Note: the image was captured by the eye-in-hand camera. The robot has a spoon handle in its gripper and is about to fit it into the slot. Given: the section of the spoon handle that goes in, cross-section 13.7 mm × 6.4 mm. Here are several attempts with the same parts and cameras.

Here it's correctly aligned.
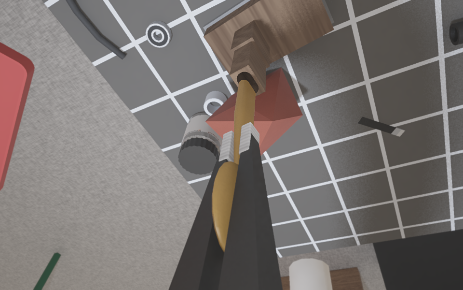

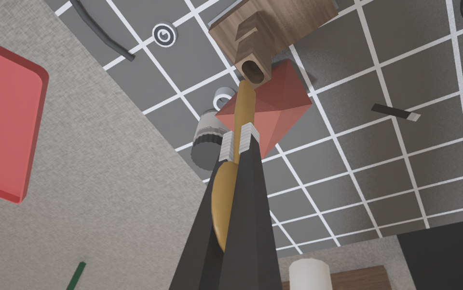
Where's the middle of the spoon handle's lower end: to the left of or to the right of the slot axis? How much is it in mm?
2.3 mm left
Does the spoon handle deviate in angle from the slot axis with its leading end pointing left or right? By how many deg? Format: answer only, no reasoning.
0°

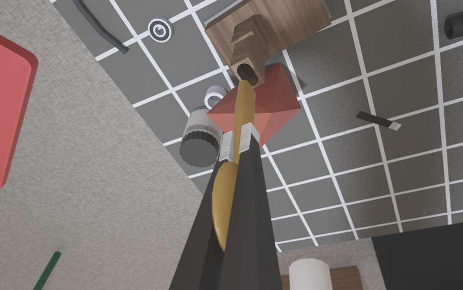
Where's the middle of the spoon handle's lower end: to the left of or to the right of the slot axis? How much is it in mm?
0.7 mm right
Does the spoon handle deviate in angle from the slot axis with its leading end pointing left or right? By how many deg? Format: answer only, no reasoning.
0°

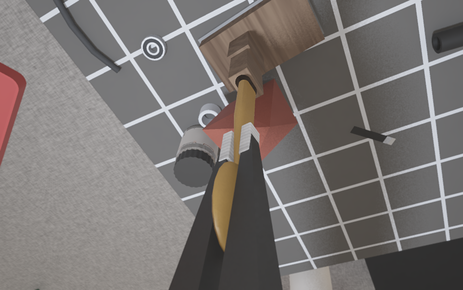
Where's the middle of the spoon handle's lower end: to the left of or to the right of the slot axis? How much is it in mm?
0.8 mm right
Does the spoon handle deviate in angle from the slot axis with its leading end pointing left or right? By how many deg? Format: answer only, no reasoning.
3° right

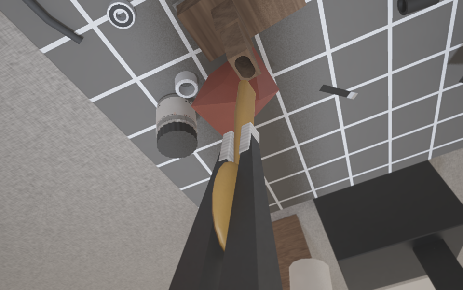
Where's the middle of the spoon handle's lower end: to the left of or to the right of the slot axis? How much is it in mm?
2.1 mm left
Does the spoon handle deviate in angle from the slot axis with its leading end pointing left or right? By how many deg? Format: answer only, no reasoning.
12° right

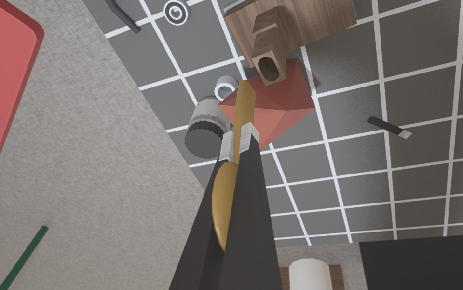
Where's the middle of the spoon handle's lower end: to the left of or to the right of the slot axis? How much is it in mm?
11.2 mm left
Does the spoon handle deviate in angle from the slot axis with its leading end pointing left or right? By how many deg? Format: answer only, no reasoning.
3° left

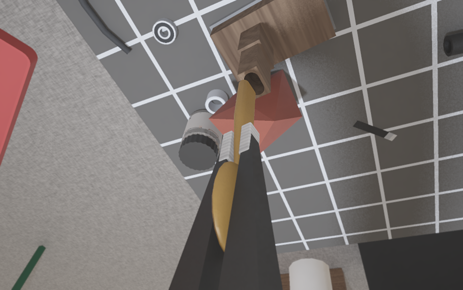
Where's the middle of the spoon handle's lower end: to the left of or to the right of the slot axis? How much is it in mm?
4.1 mm left
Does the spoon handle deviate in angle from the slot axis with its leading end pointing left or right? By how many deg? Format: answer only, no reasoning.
0°

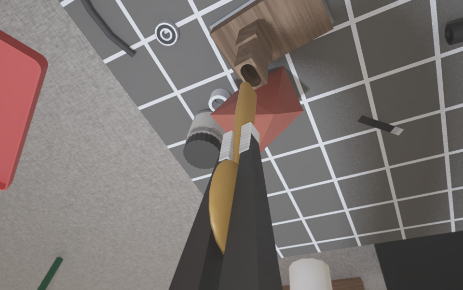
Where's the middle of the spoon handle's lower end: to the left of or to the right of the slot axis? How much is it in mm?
0.0 mm
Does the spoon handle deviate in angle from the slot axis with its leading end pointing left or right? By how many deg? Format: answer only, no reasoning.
0°
